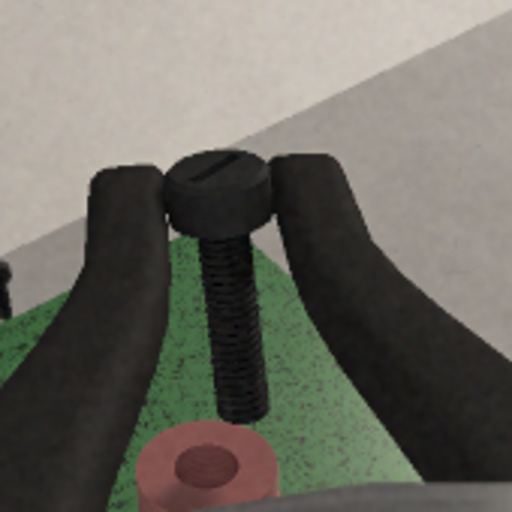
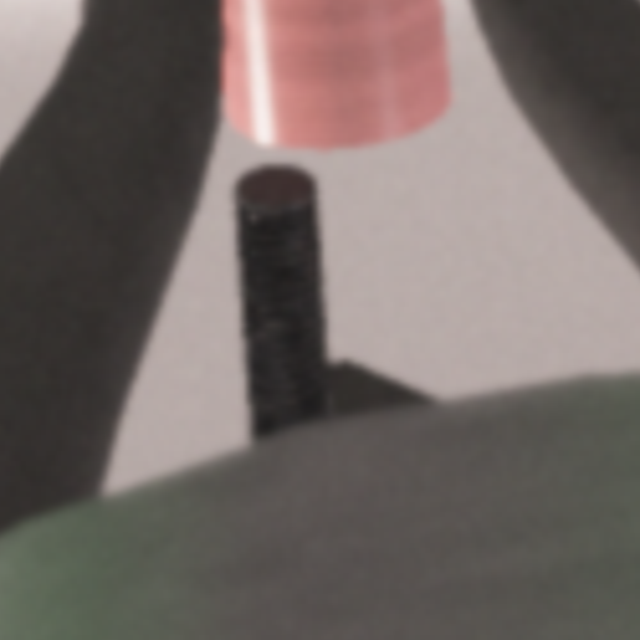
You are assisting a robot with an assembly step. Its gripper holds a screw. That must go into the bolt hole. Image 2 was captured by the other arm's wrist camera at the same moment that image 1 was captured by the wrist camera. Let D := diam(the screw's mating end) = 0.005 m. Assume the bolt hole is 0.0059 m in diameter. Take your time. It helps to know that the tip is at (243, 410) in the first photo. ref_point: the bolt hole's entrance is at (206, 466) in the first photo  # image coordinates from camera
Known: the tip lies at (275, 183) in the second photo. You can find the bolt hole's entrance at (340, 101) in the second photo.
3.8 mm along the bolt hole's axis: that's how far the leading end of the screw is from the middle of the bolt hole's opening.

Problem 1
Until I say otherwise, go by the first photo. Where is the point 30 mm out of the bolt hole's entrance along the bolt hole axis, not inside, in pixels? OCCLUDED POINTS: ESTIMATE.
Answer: (186, 154)
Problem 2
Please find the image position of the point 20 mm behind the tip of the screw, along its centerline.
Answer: (219, 199)
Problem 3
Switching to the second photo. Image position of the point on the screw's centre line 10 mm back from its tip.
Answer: (285, 350)
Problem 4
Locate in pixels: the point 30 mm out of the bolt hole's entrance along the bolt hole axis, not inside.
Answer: (385, 617)
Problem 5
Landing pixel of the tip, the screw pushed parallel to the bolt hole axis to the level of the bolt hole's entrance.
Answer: (269, 118)
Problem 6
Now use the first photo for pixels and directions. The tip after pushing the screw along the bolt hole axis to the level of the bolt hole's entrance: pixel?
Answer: (245, 447)
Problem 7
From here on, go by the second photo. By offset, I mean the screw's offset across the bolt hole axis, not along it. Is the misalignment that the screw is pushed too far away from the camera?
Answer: No
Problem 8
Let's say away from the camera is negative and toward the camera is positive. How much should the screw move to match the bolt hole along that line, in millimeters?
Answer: -1.4 mm
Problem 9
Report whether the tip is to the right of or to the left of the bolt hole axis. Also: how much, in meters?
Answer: Left, 0.0041 m
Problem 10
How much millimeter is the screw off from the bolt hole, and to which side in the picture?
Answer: 4.1 mm to the left
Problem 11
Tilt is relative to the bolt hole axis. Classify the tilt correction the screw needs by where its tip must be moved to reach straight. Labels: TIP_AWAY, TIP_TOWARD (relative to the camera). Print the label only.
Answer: TIP_AWAY
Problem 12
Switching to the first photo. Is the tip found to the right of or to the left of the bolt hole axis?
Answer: Right
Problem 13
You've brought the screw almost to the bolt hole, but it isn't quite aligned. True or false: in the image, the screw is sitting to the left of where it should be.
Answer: False
